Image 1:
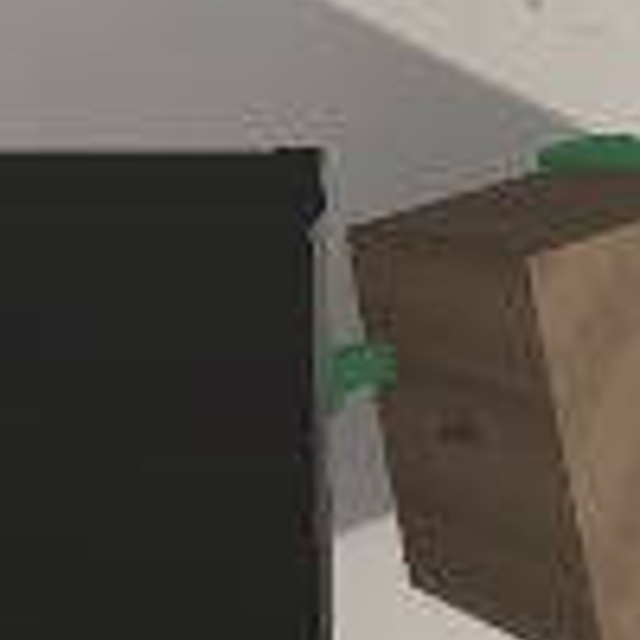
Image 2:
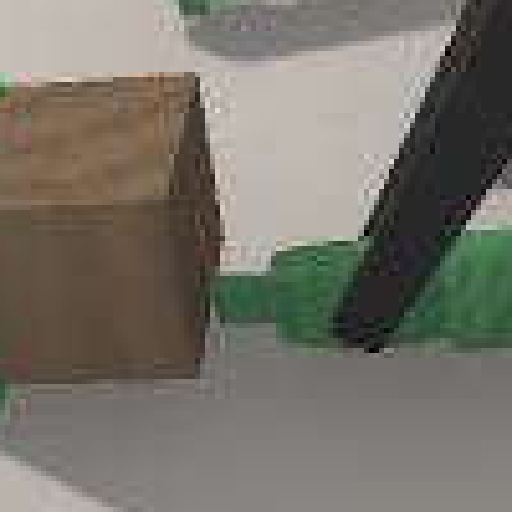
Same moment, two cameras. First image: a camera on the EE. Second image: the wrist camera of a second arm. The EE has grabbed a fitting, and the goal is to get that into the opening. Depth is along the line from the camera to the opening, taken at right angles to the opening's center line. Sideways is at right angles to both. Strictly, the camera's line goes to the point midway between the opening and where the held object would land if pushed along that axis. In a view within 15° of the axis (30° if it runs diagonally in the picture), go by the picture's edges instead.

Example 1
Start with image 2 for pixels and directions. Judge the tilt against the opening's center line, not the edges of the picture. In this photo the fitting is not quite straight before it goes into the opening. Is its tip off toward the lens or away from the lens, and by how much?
Away from the lens, 2°
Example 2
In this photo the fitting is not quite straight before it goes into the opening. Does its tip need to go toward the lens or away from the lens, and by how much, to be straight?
Toward the lens, 2°
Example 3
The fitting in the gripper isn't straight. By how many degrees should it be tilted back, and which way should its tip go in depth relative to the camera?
2°, tip toward the camera
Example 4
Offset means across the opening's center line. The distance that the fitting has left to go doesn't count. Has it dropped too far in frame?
Yes
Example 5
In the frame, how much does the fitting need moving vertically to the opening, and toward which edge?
8 mm, toward the top edge
